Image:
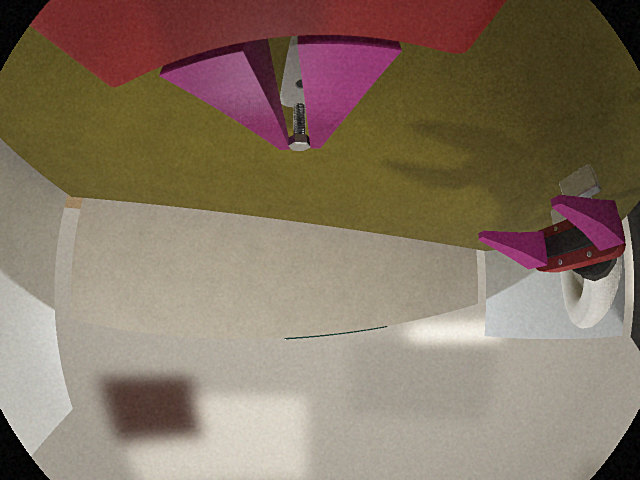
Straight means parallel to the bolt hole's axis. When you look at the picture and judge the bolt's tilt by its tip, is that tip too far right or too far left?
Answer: The tip is too far left.

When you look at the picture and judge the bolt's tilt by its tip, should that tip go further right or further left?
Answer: The tip should go further right.

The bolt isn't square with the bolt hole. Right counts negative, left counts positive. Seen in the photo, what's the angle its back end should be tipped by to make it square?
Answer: 4°

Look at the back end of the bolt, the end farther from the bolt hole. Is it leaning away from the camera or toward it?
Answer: Away

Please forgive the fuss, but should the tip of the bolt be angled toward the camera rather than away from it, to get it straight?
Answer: No

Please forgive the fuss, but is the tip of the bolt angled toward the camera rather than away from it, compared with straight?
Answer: Yes
